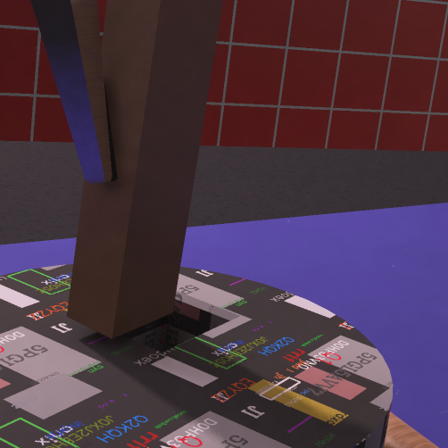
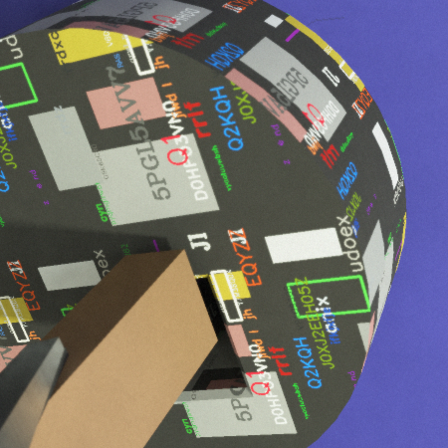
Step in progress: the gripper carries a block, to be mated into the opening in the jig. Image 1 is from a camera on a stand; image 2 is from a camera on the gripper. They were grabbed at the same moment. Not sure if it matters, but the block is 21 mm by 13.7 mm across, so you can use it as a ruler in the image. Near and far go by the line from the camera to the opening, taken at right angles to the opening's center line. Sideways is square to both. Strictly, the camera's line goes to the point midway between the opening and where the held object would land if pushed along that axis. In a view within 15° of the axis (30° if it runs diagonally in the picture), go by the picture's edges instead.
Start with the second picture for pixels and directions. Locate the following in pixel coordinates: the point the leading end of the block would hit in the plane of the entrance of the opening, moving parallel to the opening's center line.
[178, 289]

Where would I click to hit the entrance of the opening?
[182, 341]

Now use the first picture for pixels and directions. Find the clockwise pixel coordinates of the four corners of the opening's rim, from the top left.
[95, 320], [169, 291], [232, 315], [161, 348]

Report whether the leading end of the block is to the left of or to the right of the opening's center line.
Left

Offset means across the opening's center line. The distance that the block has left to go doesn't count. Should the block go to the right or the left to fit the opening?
It should go to the right.

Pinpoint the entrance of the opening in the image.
[165, 317]

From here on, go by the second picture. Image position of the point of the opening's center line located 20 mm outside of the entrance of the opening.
[141, 402]

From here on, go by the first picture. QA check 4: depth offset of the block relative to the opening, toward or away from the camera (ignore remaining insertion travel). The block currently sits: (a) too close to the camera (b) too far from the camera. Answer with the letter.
a

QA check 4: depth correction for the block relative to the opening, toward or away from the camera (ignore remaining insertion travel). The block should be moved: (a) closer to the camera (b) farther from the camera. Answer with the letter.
b

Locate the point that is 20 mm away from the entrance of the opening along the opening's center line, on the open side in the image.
[174, 240]

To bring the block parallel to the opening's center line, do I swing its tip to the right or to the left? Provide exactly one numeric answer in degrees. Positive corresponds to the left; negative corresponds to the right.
-2

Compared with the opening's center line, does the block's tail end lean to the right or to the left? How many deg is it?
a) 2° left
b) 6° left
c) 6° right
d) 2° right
d

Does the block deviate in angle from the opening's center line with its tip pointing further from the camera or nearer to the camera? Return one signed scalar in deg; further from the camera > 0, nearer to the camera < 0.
2

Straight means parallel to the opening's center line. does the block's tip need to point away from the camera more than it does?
no

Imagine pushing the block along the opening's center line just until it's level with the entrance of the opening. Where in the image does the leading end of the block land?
[119, 327]

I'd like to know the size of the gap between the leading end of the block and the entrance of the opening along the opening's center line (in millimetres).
3.2 mm

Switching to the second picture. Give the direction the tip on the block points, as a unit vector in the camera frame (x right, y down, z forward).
[0.33, -0.42, 0.85]

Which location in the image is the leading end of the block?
[172, 297]

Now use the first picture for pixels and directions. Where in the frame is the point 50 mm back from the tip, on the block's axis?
[150, 108]

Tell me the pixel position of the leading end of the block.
[120, 314]

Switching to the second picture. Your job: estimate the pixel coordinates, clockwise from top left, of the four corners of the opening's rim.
[120, 290], [204, 280], [245, 391], [163, 396]

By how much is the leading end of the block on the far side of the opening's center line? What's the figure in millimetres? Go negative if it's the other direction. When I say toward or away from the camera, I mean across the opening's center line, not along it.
-10.9

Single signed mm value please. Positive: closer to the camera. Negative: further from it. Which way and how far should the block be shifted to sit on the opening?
-10.9
